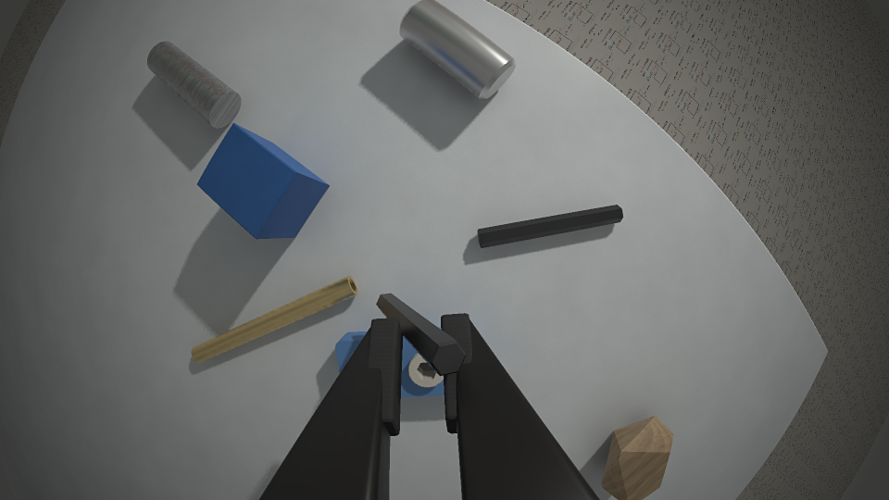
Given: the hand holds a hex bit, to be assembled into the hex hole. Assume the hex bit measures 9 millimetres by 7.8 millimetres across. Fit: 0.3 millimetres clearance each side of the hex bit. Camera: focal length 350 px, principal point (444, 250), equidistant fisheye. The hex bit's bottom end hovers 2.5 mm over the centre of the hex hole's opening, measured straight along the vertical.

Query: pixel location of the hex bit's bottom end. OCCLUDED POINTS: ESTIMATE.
(386, 302)
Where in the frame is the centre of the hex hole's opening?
(426, 371)
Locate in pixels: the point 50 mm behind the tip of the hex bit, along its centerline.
(419, 333)
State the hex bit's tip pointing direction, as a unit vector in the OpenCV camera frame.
[-0.34, -0.03, 0.94]
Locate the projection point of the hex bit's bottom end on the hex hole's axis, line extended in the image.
(426, 373)
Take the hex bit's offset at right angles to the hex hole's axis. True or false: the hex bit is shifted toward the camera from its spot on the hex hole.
True
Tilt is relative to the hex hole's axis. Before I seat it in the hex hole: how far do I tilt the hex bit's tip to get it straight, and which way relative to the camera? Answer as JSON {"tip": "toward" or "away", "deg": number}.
{"tip": "toward", "deg": 8}
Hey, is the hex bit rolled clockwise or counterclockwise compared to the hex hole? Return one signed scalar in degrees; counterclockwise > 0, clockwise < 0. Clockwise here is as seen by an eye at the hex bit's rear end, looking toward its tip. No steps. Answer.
0
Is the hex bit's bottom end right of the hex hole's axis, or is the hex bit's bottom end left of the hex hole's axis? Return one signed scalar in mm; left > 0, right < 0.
26
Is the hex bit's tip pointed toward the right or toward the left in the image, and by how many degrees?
Toward the left, 19°
